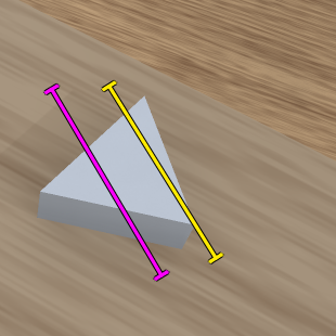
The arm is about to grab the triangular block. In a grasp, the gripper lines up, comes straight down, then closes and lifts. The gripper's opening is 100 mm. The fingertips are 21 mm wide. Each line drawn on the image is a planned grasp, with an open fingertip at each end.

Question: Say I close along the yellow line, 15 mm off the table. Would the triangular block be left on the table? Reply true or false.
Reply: false
